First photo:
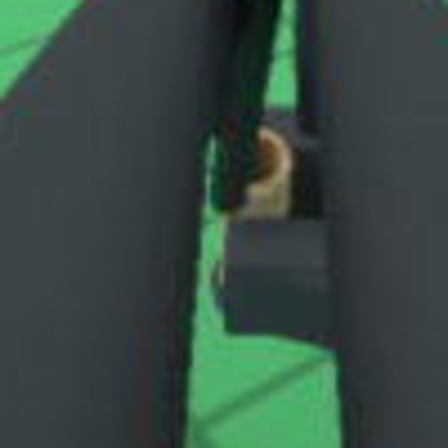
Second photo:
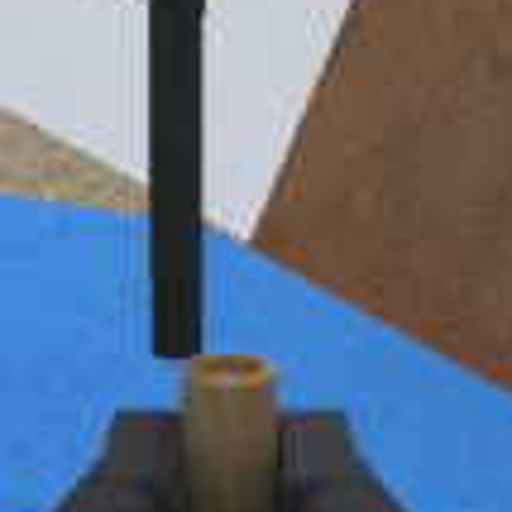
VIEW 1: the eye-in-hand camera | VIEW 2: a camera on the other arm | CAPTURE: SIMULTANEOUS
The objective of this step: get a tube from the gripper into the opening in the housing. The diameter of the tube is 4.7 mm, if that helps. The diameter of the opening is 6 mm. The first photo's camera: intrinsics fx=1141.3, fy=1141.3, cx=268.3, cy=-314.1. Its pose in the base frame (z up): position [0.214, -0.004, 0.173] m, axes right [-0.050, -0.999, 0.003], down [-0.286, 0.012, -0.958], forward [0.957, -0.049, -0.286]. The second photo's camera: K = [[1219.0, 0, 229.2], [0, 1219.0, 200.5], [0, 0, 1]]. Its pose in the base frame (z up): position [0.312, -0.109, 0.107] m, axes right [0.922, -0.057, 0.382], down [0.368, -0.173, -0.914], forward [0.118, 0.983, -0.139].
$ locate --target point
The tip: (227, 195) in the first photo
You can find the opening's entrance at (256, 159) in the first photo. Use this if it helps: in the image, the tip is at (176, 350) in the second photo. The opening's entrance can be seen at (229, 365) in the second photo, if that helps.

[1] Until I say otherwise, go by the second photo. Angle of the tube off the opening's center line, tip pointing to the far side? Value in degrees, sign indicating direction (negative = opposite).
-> 5
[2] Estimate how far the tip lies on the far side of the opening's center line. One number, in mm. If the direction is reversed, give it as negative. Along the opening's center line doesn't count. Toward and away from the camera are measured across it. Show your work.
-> The second photo: tip at (176, 350), opening at (229, 365)
The first photo: tip at (227, 195), opening at (256, 159)
Let g be the gap along the axis, d the offset away from the second photo's camera, and s the offset to the right in the second photo
s ≈ -4.7 mm
In the second photo it looks 1.3 mm out along the axis: 0.95 g + 0.31 d + 0.01 s = 1.3
In the first photo it looks -3.2 mm across the axis (right is positive): -1.0 d - 0.03 s = -3.2
Solving: g = 0.3 mm, d = 3.3 mm
=> 3.3
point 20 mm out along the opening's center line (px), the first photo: (259, 64)
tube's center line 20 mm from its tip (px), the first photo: (243, 100)
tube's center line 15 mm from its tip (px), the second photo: (176, 186)
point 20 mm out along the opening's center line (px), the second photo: (229, 134)
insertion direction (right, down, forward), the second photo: [0.00, 0.98, 0.18]
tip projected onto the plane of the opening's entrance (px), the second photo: (176, 354)
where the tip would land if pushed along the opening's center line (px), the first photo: (227, 197)
